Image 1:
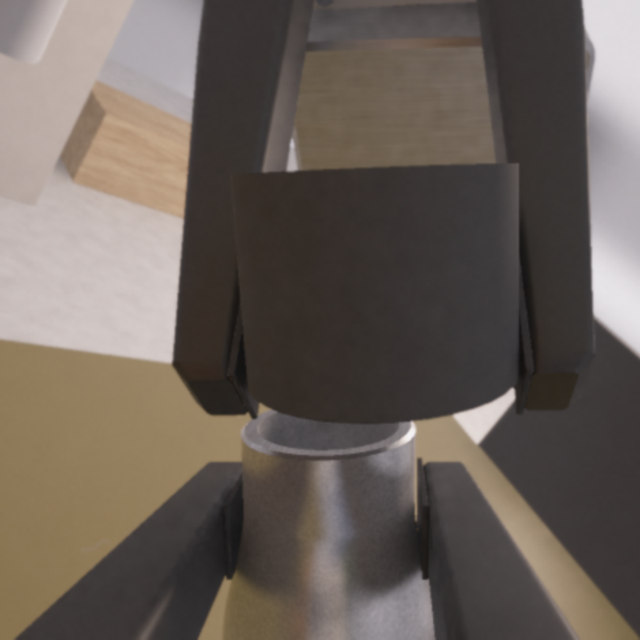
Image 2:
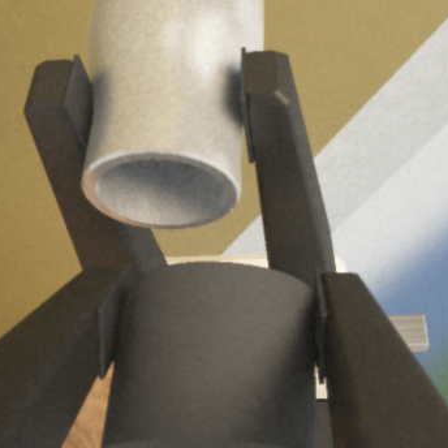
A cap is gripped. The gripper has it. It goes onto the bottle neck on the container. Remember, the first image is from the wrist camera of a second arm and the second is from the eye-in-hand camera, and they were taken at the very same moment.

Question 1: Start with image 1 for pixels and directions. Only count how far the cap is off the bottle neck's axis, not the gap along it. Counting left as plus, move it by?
6.1 mm
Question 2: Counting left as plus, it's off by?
-6.1 mm
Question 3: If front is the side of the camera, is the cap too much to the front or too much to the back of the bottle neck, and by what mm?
Too much to the front, 13.5 mm.
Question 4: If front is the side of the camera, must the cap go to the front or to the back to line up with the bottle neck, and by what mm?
To the back, 13.5 mm.
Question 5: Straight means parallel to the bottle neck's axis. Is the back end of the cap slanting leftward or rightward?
It slants leftward.
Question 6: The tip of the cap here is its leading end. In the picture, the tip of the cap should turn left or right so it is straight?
left
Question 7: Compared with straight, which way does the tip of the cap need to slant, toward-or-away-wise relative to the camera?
Toward the camera
